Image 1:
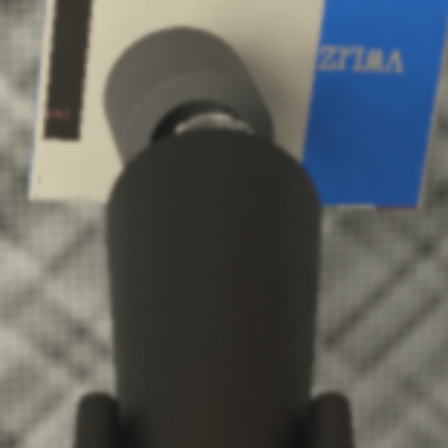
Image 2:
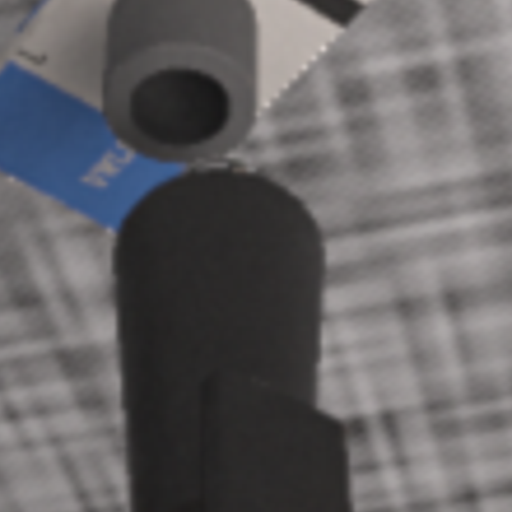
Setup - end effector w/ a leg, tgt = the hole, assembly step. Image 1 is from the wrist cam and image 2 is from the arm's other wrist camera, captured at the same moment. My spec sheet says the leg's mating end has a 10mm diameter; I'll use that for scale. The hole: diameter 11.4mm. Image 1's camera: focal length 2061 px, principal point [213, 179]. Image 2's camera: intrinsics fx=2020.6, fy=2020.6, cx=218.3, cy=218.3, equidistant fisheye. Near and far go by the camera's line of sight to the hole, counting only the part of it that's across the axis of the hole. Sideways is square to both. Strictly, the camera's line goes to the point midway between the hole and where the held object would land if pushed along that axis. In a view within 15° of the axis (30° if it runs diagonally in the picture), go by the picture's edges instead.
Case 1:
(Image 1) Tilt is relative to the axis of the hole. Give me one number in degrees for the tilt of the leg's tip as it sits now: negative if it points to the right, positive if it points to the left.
-12°
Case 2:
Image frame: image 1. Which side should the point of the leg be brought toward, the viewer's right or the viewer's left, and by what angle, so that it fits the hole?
The viewer's left, 12°
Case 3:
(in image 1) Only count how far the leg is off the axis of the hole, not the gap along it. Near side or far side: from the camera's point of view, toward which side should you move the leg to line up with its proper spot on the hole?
Far side
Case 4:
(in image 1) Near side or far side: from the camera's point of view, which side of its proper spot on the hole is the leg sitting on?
Near side
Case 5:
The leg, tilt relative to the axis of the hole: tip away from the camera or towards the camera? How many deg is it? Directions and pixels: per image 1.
Towards, 1 degree
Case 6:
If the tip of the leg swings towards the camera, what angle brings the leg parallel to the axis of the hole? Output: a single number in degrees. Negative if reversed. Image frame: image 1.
-1
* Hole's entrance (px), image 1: [199, 146]
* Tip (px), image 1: [213, 153]
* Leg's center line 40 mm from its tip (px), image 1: [213, 380]
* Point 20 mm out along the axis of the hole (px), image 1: [233, 225]
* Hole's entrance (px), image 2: [180, 107]
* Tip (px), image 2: [218, 192]
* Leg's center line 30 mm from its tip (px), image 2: [219, 353]
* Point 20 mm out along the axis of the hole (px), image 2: [176, 231]
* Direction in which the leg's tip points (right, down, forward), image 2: [0.00, -0.52, 0.86]
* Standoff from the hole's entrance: 12 mm
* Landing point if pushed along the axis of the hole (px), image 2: [218, 120]
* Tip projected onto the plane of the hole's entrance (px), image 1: [193, 108]
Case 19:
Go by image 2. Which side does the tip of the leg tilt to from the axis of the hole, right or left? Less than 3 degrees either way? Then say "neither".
neither
